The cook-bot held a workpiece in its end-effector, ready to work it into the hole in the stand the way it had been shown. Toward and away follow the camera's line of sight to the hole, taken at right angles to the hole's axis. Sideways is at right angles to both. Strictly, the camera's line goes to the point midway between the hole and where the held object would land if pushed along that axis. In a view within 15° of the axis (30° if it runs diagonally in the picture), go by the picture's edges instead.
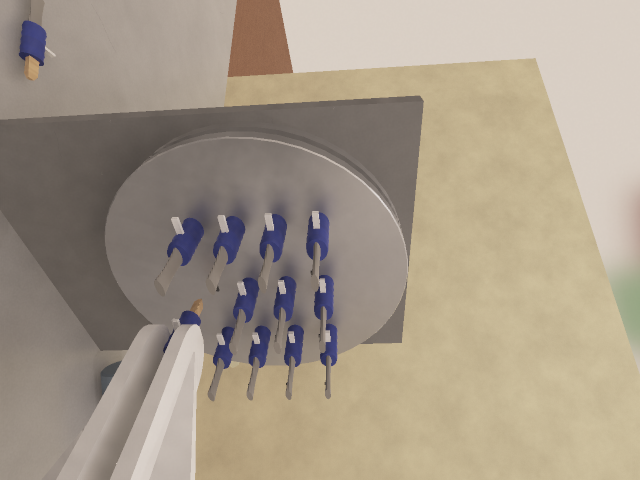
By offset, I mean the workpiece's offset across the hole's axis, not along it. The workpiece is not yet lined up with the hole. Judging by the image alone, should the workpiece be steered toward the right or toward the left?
Toward the right
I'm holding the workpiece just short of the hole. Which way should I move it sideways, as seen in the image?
Right.
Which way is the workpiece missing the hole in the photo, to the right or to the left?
It's missing it to the left.
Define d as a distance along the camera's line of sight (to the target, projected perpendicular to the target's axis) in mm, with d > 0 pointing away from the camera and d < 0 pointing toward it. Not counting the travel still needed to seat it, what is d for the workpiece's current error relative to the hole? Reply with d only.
1.8
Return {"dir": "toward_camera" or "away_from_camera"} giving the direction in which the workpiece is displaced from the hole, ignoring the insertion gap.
{"dir": "away_from_camera"}
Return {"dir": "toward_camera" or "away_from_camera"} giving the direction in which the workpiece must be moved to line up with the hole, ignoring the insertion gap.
{"dir": "toward_camera"}
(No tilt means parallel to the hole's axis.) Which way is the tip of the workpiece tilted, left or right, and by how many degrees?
Right, 3 degrees
